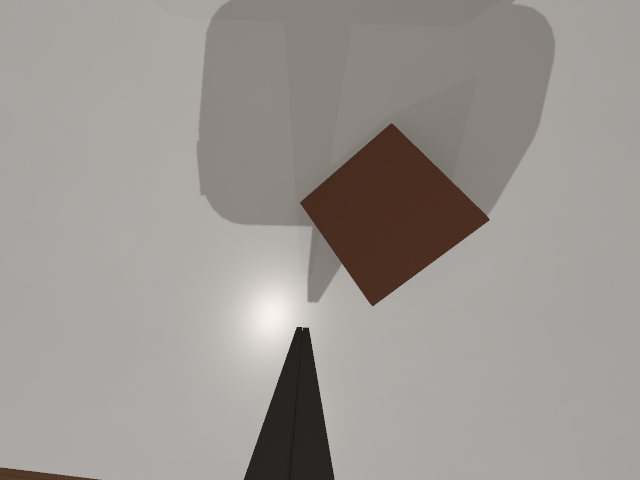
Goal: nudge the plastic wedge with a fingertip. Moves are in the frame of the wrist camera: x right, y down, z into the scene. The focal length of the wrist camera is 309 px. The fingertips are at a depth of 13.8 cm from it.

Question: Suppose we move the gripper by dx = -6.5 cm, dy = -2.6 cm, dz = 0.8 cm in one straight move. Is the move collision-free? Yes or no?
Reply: Yes

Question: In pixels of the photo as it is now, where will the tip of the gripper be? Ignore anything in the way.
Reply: [167, 280]

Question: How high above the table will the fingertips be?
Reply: 0.7 cm

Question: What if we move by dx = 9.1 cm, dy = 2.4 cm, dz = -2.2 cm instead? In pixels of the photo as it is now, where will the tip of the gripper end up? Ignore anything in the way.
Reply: [543, 422]

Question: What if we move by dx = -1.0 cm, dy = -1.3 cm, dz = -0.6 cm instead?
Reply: [279, 313]
